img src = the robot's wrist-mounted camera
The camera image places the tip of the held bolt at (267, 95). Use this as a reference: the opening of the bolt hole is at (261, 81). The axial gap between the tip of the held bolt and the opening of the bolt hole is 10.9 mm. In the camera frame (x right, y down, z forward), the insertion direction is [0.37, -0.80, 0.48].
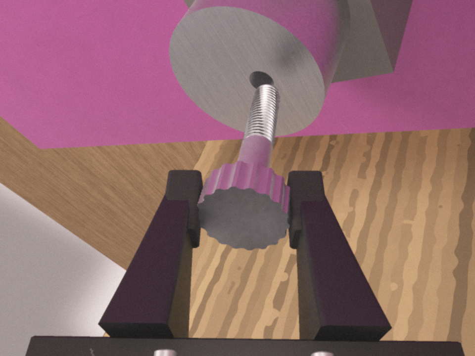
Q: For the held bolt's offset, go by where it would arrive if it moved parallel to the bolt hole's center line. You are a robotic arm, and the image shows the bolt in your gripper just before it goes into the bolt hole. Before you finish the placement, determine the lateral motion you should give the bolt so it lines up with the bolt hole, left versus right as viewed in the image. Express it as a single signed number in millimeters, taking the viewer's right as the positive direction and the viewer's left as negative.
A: -5.2 mm
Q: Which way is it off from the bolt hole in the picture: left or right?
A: Right
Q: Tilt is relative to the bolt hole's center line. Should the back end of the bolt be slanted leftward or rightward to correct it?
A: It should be slanted leftward.
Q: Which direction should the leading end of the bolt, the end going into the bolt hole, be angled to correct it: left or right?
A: right
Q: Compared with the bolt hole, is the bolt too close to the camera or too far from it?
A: Too close
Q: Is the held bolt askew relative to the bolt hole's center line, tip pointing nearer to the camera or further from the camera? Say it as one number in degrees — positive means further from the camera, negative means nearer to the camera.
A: 19
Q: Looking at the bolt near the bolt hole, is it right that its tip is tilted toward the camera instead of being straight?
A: No
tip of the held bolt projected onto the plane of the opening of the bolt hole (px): (275, 78)
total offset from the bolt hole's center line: 7.6 mm
